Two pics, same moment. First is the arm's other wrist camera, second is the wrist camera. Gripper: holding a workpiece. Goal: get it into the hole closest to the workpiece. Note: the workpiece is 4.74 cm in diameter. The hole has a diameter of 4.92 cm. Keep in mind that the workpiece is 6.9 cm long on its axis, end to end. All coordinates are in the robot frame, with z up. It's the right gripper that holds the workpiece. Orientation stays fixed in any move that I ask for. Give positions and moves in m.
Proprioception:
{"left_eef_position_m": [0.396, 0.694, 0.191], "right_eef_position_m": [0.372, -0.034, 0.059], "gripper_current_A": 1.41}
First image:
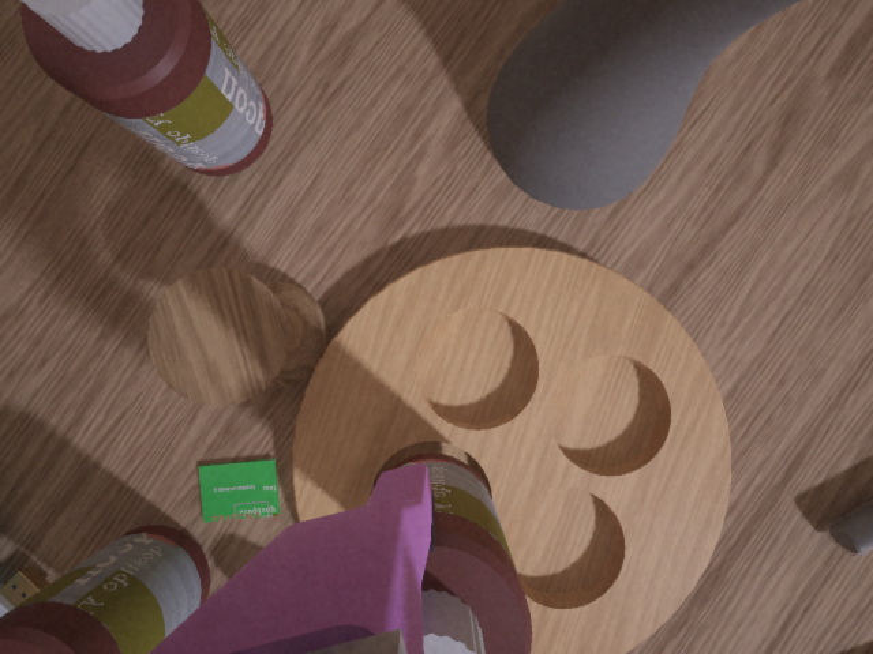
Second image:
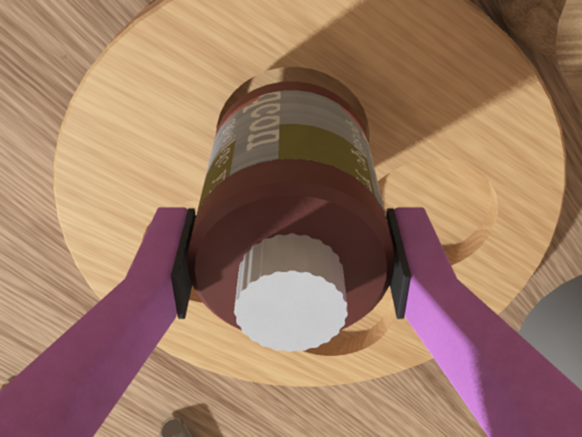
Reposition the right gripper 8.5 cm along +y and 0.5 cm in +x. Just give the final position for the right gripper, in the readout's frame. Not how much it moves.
[0.377, 0.051, 0.059]
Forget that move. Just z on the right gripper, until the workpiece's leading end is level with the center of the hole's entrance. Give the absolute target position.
[0.372, -0.034, 0.052]
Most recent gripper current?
1.41 A
